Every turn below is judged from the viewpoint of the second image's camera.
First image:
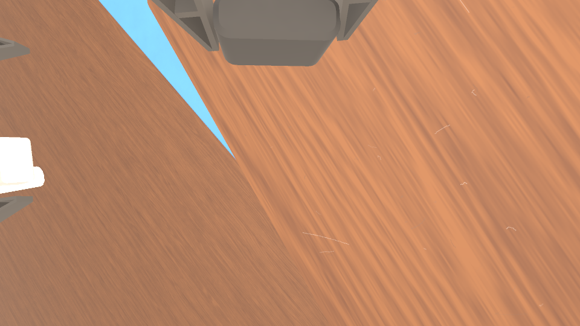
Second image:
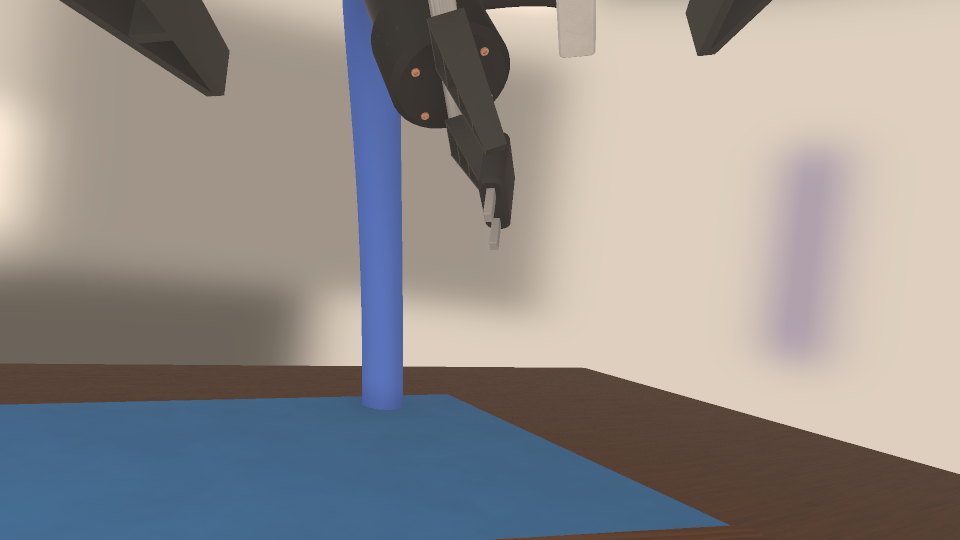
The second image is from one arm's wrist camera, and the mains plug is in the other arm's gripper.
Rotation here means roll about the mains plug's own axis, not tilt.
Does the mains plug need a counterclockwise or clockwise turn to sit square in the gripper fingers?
Clockwise

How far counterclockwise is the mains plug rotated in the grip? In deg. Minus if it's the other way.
4
